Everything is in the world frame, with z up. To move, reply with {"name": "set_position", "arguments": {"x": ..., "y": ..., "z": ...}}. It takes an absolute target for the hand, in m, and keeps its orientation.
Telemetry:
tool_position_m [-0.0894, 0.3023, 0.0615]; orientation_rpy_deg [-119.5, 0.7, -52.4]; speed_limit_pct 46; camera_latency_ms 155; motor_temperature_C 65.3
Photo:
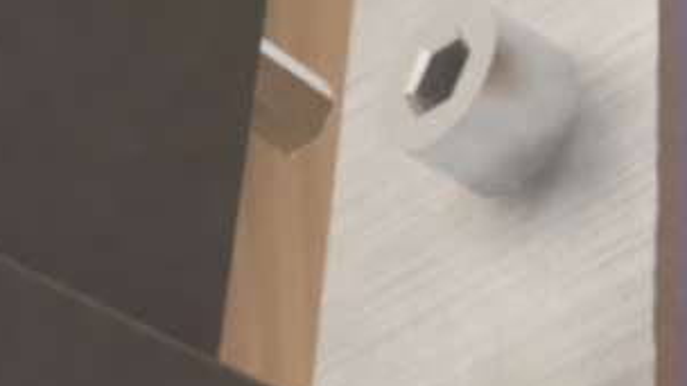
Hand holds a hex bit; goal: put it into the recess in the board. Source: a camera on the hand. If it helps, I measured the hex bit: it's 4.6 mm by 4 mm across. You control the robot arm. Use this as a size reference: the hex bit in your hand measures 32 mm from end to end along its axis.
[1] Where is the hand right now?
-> [-0.0894, 0.3023, 0.0615]
